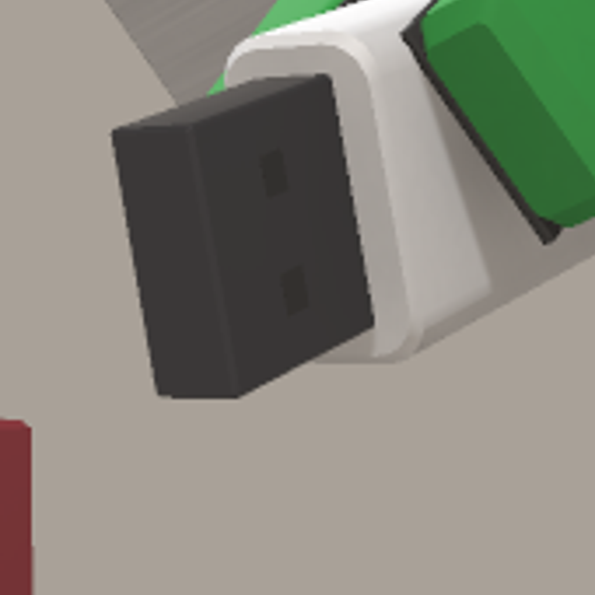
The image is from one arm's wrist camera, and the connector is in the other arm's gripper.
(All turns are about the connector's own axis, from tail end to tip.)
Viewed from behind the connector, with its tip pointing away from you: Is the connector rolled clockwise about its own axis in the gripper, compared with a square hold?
no
